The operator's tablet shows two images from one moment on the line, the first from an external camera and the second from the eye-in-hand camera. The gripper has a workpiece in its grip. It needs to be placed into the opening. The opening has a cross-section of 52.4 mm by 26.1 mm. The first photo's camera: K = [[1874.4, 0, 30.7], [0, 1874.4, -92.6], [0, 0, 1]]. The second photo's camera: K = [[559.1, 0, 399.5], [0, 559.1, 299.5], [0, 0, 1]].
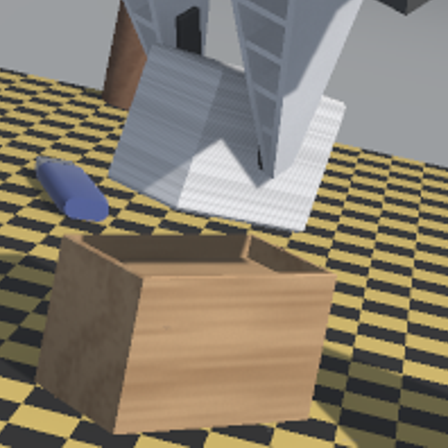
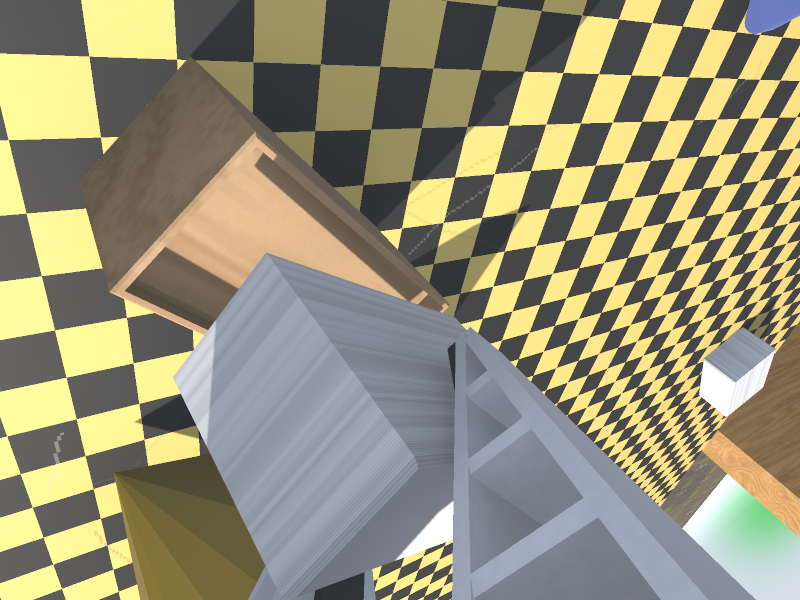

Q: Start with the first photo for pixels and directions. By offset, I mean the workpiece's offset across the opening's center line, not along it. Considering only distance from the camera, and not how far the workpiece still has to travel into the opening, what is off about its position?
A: It is too close to the camera

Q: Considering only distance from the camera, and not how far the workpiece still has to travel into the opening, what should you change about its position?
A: Move it farther from the camera

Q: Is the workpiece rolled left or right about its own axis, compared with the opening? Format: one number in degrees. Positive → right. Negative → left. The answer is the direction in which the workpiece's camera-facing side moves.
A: 10

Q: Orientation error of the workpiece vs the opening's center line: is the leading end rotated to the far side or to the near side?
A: near side

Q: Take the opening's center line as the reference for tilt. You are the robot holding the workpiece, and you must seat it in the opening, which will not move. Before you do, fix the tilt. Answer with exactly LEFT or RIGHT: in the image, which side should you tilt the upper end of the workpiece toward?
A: LEFT
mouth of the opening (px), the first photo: [201, 254]
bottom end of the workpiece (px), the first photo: [206, 207]
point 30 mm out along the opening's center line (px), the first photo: [227, 119]
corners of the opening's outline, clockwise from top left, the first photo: [70, 235], [251, 235], [329, 272], [144, 275]
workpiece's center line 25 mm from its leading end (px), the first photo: [244, 97]
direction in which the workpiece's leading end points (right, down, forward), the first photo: [-0.32, 0.95, 0.00]
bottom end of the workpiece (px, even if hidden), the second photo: [338, 337]
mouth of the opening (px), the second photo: [316, 301]
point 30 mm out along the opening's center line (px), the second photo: [407, 433]
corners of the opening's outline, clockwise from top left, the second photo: [256, 146], [443, 307], [353, 398], [124, 291]
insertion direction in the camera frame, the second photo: [-0.50, -0.58, 0.65]
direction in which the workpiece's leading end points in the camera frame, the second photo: [-0.56, -0.65, 0.51]
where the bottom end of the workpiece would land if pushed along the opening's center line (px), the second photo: [311, 298]
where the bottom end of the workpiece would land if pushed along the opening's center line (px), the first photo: [197, 254]
